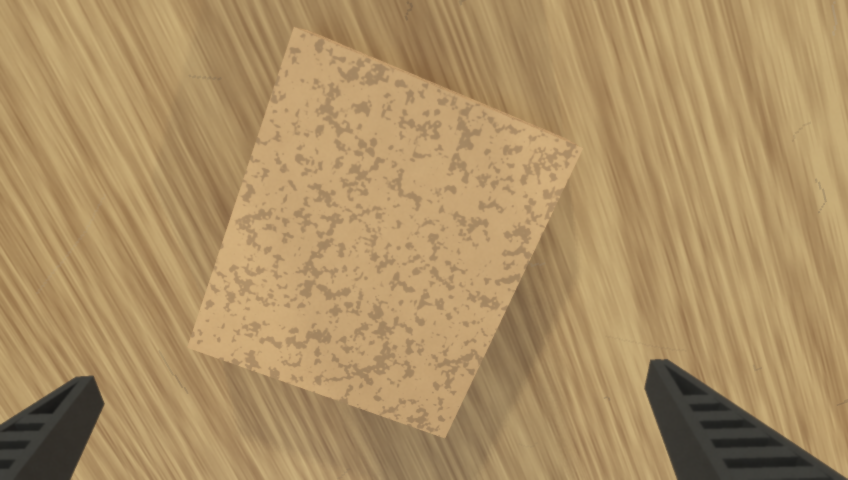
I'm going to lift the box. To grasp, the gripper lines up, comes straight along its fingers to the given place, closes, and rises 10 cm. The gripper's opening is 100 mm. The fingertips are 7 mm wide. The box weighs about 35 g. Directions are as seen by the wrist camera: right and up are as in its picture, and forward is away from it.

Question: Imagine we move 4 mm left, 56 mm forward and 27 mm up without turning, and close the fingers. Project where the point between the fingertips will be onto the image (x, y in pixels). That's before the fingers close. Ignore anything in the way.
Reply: (374, 236)

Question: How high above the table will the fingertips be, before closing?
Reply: 13 mm

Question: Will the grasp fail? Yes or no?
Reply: No
